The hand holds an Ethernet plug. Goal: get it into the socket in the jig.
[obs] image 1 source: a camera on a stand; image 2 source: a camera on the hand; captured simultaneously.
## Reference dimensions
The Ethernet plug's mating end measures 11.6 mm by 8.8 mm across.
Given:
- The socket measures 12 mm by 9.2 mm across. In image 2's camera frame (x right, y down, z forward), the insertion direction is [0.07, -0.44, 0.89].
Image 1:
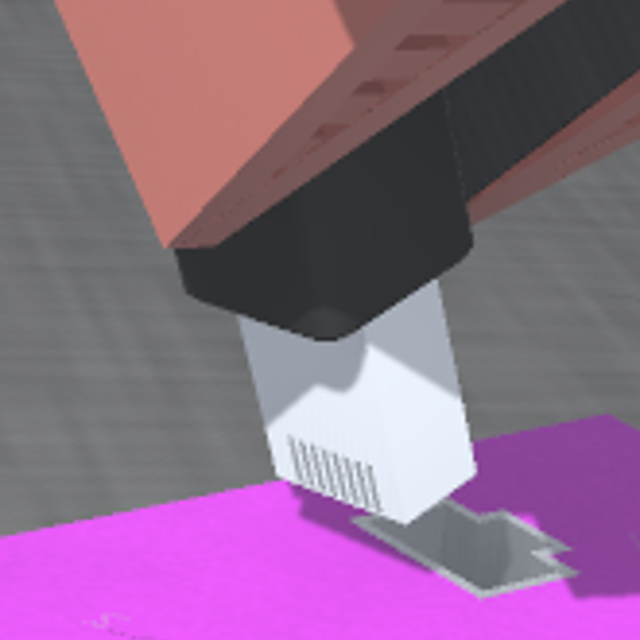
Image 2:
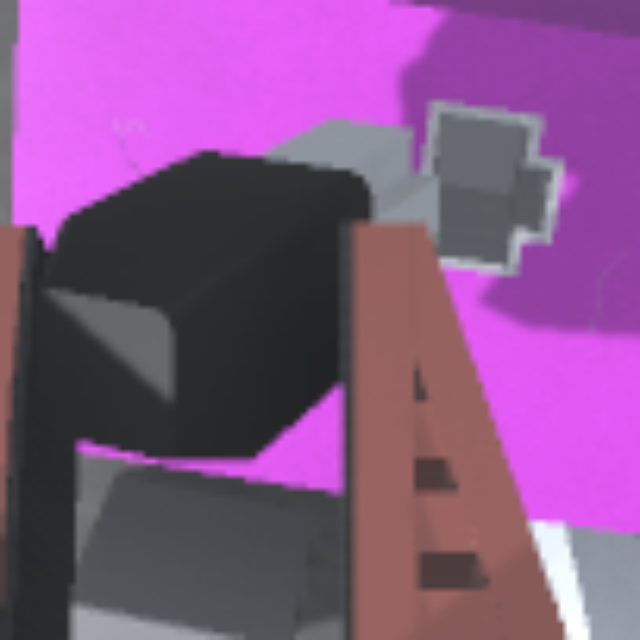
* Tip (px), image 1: [377, 478]
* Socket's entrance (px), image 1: [463, 547]
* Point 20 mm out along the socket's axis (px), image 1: [499, 262]
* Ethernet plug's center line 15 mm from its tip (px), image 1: [331, 274]
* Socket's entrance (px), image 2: [475, 190]
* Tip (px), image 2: [370, 198]
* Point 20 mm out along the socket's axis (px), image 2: [463, 302]
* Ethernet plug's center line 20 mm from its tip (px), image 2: [245, 280]
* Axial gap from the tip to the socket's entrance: 0.6 cm
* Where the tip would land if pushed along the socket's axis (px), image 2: [378, 168]
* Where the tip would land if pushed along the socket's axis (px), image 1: [367, 564]

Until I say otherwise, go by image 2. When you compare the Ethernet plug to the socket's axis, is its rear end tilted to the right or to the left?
Left

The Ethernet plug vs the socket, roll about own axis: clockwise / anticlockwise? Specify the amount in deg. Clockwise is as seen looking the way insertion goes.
7° anticlockwise

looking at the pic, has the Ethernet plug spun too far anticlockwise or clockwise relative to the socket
anticlockwise

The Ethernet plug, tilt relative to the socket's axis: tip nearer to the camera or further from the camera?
Further

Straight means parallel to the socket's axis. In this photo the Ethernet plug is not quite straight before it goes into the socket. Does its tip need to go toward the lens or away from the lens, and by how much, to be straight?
Toward the lens, 3°

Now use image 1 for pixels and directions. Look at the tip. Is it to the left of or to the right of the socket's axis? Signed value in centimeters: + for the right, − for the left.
-0.6

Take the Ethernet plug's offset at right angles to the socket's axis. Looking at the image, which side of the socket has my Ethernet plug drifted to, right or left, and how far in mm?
Left, 6 mm
